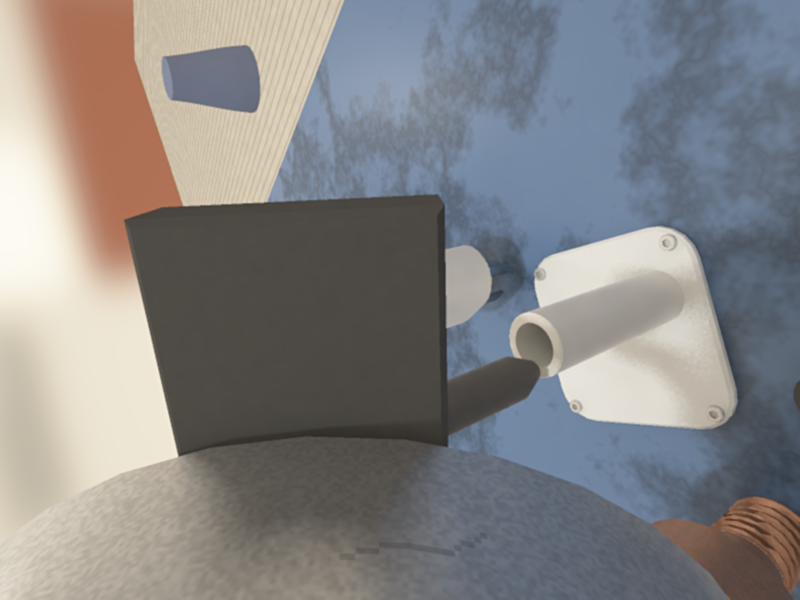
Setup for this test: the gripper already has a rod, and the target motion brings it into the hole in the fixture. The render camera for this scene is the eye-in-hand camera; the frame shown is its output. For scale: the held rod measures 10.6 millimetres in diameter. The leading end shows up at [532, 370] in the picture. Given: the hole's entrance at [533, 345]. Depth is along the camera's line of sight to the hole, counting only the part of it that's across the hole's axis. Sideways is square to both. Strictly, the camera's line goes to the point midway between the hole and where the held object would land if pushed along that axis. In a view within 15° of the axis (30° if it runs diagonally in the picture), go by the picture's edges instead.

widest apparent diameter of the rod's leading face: 22 px
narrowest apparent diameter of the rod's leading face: 15 px
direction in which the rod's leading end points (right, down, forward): [0.82, -0.22, 0.53]
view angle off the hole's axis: 45 degrees
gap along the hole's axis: 0 mm
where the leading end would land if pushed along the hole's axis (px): [532, 370]
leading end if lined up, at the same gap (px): [533, 346]

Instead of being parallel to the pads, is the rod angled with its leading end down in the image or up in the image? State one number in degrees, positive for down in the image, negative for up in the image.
0

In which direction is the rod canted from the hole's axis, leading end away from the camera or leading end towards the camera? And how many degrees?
0 degrees

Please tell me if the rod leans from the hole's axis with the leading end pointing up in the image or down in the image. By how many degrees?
0 degrees

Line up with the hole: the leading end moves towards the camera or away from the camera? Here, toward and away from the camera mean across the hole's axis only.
towards

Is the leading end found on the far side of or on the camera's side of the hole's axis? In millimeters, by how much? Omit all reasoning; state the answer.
far side, 4 mm
